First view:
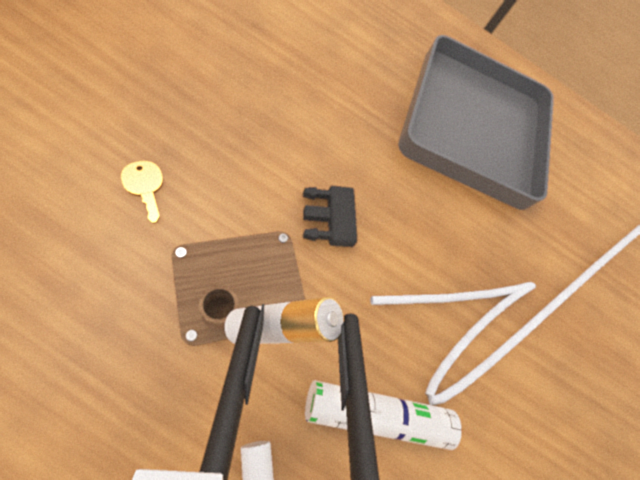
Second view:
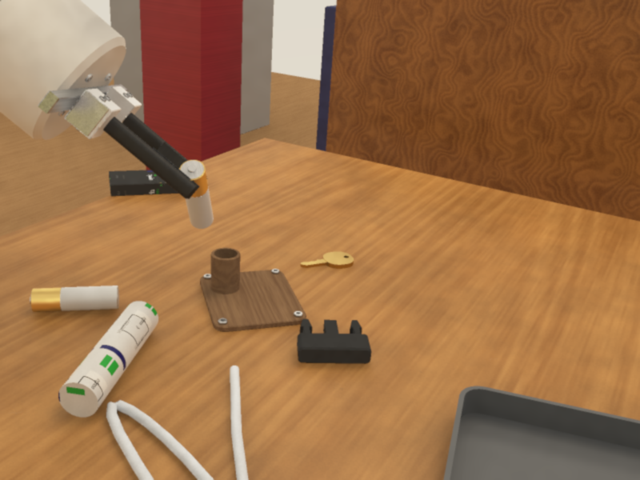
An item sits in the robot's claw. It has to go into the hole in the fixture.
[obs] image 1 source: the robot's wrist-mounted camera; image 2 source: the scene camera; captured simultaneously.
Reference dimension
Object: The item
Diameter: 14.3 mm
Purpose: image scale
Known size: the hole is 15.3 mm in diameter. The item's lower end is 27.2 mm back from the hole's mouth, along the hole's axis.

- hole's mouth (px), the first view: [218, 303]
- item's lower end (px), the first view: [239, 326]
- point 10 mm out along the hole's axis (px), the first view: [218, 299]
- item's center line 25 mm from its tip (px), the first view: [279, 323]
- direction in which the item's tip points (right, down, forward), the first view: [-0.74, 0.20, 0.64]
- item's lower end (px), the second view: [201, 219]
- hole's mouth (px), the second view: [225, 253]
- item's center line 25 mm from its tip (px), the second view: [197, 195]
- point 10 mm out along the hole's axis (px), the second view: [225, 239]
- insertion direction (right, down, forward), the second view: [-0.06, 0.91, 0.41]
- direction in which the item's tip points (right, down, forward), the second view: [-0.04, 0.53, 0.85]
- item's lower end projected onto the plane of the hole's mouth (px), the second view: [202, 259]
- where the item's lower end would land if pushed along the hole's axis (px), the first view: [237, 334]

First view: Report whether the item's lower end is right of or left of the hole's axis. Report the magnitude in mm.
10 mm right

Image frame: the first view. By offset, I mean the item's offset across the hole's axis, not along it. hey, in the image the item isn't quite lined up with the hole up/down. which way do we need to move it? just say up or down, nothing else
up

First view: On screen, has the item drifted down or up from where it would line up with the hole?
Down

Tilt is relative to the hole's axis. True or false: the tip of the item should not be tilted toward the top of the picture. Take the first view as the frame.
True

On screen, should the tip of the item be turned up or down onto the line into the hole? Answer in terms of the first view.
down
